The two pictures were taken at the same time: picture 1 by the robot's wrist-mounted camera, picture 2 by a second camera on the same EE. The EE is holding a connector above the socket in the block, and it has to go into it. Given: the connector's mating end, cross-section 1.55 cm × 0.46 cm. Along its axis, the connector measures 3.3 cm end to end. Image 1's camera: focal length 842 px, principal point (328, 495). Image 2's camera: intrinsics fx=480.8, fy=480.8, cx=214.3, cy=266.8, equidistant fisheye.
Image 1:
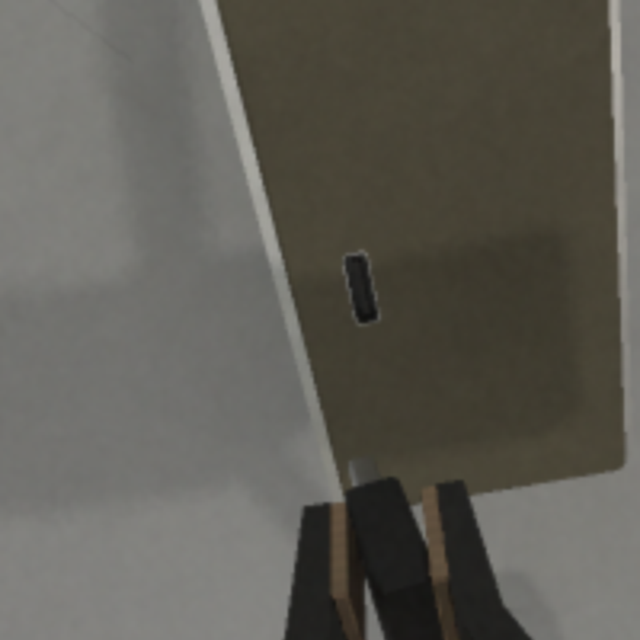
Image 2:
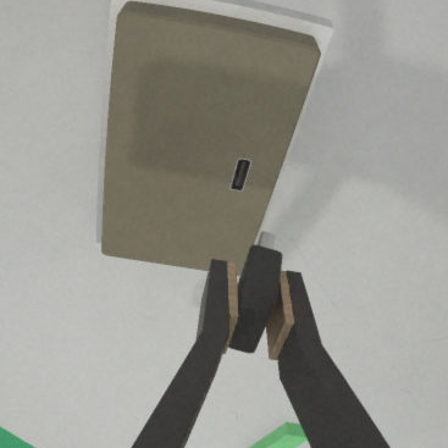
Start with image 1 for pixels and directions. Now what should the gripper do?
Swing the connector's rear end 11° left and 4° towards the camera, pivoting on its tip. Move the connector 16 mm towards the camera. Then guide it straight in.
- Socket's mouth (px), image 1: (361, 289)
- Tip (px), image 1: (368, 491)
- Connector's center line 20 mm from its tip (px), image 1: (394, 566)
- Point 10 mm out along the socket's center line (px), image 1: (361, 305)
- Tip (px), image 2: (262, 251)
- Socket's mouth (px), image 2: (240, 175)
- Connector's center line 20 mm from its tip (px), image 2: (254, 297)
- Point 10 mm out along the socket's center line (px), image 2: (240, 190)
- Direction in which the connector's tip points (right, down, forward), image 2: [0.18, -0.64, 0.75]
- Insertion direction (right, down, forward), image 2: [0.03, -0.74, 0.67]
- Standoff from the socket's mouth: 58 mm
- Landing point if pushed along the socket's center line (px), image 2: (255, 145)
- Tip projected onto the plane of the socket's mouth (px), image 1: (363, 354)

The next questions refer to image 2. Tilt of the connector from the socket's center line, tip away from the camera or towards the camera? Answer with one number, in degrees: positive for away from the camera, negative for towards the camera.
+8

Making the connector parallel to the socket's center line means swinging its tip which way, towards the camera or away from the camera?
Towards
